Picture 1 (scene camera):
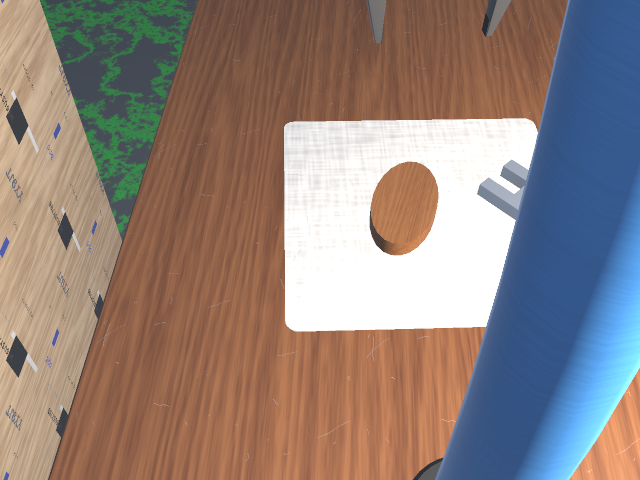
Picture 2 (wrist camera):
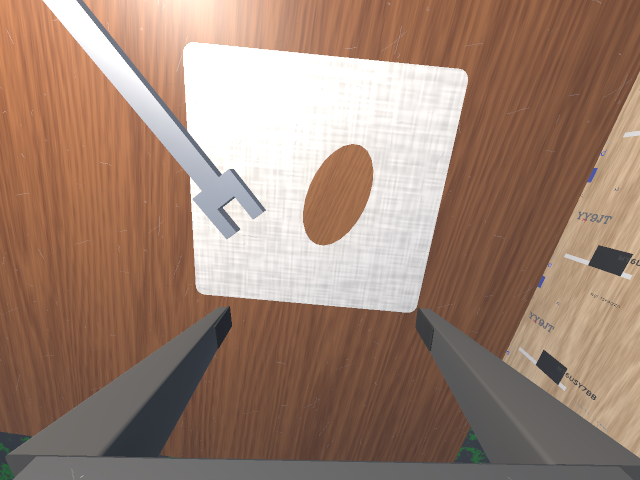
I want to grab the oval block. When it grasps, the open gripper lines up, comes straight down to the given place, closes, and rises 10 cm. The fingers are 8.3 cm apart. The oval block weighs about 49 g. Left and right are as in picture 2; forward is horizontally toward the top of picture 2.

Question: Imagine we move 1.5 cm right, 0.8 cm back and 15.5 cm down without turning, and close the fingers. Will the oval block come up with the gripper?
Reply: No.

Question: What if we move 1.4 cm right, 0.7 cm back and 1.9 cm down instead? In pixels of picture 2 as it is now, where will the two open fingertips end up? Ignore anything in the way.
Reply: (271, 307) and (427, 308)

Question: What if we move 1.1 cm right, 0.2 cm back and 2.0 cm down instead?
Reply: (266, 297) and (422, 298)
